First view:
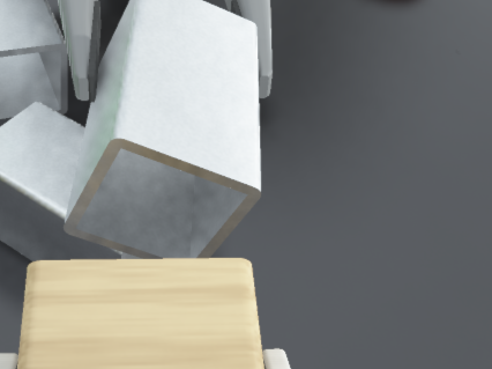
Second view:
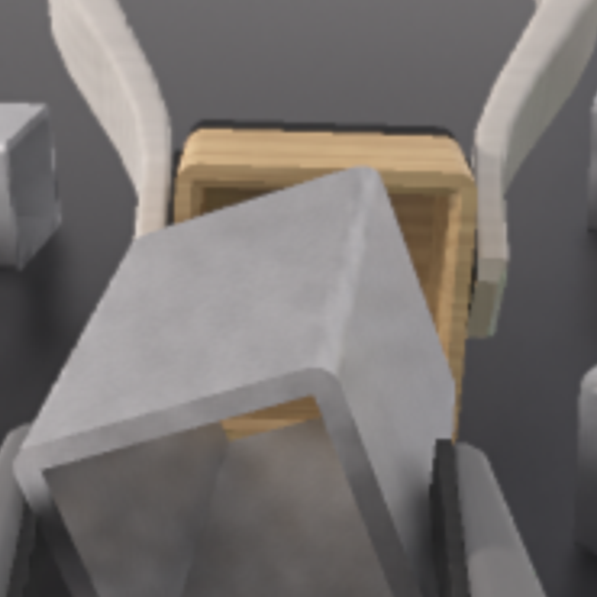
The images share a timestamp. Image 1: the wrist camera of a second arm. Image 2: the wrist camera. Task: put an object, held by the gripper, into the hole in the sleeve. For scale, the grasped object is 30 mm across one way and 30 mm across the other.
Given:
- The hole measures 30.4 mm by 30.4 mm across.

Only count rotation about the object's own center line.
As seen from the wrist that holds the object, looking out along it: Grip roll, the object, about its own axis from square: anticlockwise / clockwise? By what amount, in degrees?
anticlockwise, 23 degrees
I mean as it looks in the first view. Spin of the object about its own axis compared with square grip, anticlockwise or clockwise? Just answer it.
clockwise
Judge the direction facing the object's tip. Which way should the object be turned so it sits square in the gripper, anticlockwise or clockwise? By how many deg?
anticlockwise, 23 degrees
